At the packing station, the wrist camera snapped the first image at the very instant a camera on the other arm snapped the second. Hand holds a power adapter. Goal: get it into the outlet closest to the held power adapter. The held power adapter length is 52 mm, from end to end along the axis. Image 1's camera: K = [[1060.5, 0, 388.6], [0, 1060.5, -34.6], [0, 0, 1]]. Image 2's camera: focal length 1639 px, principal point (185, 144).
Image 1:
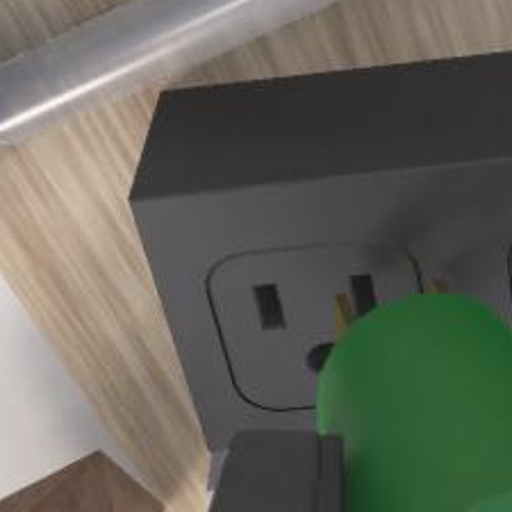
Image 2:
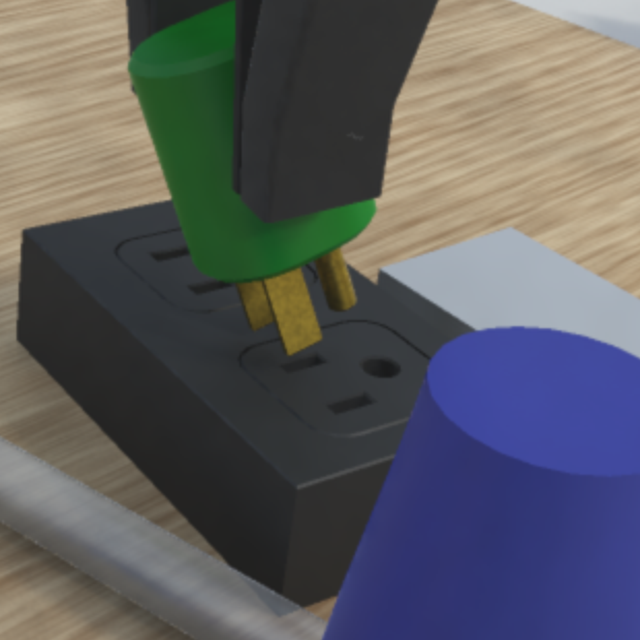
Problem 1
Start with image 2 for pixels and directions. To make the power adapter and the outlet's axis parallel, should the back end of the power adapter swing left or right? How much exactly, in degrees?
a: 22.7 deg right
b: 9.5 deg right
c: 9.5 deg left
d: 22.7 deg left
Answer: a

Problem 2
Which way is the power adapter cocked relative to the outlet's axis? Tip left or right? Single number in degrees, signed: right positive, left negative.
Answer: 22.7

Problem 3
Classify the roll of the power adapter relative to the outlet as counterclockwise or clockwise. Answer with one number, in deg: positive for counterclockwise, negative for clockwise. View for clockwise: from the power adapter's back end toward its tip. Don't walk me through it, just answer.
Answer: -7.4

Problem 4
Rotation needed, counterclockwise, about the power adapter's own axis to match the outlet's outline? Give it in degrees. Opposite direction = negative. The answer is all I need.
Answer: 7.4

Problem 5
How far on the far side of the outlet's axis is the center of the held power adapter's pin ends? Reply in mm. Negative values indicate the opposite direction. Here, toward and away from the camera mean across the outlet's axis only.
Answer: 5.9

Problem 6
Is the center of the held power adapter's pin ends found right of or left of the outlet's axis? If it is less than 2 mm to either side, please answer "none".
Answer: left

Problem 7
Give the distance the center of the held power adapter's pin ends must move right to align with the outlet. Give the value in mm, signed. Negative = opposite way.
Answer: 7.4
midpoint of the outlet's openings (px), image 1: (323, 329)
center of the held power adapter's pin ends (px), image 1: (390, 344)
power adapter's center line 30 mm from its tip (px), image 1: (457, 492)
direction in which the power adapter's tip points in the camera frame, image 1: [-0.23, -0.16, 0.96]
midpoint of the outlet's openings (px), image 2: (351, 374)
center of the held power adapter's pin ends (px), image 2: (312, 321)
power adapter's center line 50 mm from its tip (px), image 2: (223, 39)
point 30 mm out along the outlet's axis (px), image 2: (377, 207)
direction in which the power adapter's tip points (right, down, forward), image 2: [0.30, 0.89, 0.34]
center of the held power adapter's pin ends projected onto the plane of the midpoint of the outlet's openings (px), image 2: (309, 348)
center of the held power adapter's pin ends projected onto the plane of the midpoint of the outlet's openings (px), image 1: (389, 314)
